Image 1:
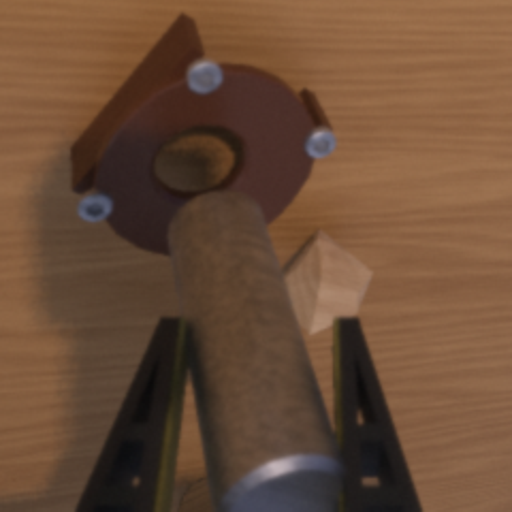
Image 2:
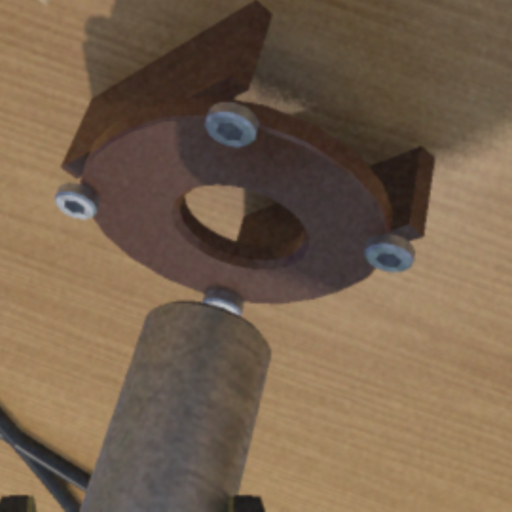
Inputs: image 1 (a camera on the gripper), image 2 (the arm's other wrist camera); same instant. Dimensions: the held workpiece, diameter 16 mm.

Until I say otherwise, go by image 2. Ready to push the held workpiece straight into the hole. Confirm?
Yes. It's lined up and straight, so push it straight in.
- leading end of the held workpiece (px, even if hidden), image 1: (215, 225)
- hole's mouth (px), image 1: (201, 166)
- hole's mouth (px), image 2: (239, 229)
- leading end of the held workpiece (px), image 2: (209, 332)
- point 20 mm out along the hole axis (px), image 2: (199, 366)
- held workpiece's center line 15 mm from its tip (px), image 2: (175, 450)
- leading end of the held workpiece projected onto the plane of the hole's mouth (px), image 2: (239, 229)
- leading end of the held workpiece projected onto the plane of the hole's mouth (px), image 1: (201, 166)
